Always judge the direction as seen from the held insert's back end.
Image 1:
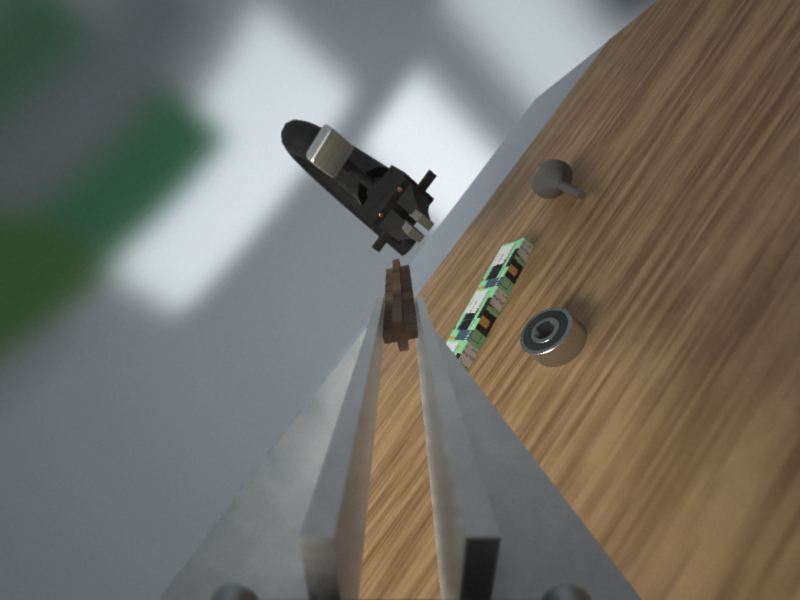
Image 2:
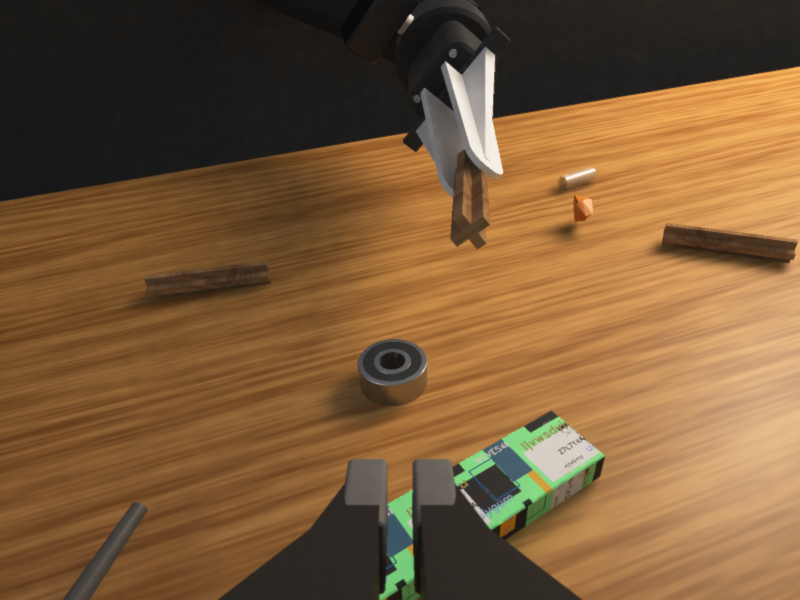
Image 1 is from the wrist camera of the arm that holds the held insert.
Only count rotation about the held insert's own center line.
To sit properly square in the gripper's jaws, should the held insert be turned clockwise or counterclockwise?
clockwise
